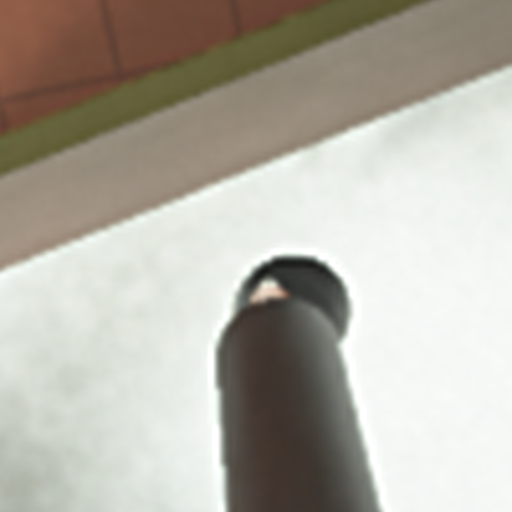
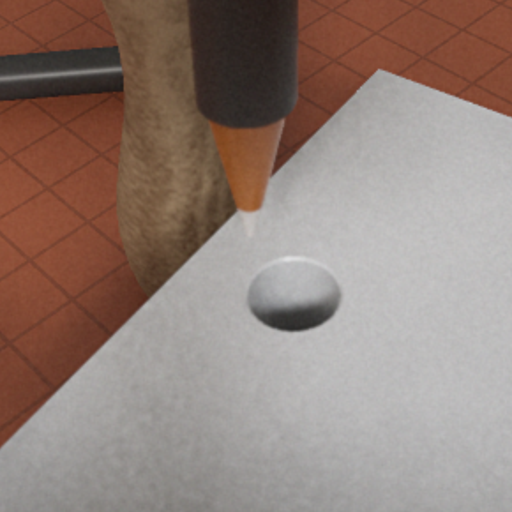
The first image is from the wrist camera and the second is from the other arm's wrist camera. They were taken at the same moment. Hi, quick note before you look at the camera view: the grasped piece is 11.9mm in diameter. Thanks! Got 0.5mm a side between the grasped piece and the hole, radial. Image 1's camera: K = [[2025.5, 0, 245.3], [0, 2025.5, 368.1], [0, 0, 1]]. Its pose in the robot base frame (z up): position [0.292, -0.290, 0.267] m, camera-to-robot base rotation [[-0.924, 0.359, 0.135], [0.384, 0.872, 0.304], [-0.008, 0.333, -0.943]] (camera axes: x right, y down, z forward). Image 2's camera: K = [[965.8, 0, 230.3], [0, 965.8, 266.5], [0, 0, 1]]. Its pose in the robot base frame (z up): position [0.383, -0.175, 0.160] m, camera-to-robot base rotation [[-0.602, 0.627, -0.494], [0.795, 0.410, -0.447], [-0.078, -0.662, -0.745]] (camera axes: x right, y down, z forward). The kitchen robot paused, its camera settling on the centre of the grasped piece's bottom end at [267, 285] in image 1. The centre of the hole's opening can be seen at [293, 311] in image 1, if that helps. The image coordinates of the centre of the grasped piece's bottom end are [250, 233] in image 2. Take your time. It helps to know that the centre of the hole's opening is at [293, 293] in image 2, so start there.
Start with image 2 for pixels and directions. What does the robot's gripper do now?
Swing the grasped piece's rear end 2° left, pivoting on its leading end. Shift the grasped piece 5.3 mm right and 3.4 mm to the near side. Then guide it straight in.
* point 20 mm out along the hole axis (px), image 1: [296, 372]
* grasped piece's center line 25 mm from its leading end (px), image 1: [279, 366]
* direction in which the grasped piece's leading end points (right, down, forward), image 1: [-0.04, -0.33, 0.94]
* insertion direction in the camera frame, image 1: [0.01, -0.33, 0.94]
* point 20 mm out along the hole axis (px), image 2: [289, 188]
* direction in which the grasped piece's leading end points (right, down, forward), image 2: [0.04, 0.68, 0.73]
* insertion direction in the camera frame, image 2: [0.08, 0.66, 0.75]
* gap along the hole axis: 8.8 mm
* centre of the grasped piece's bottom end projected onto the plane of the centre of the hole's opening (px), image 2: [254, 276]
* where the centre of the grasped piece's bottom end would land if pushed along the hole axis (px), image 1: [267, 261]
